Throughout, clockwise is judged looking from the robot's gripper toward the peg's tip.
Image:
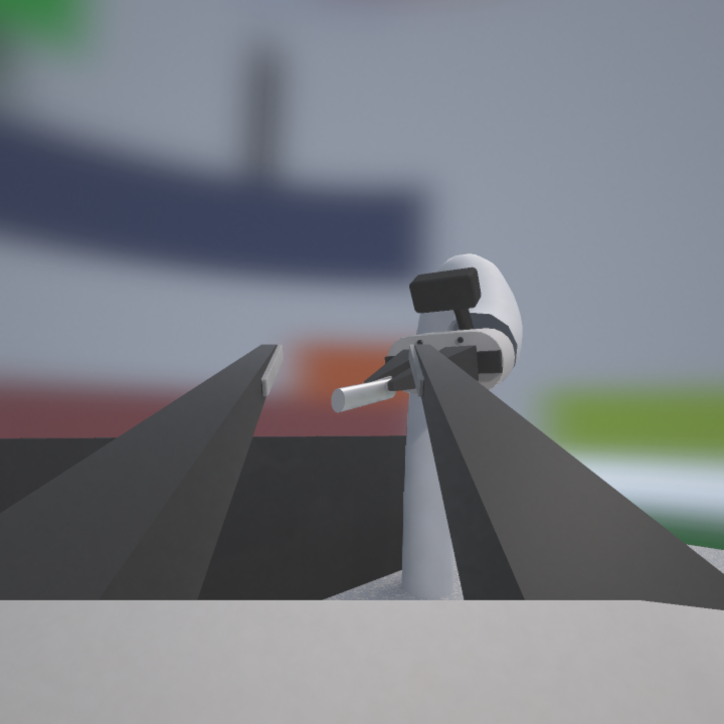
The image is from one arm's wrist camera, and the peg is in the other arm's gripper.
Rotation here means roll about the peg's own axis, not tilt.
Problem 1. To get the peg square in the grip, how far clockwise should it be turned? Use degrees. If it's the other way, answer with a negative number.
9
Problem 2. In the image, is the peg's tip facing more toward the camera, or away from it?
Toward
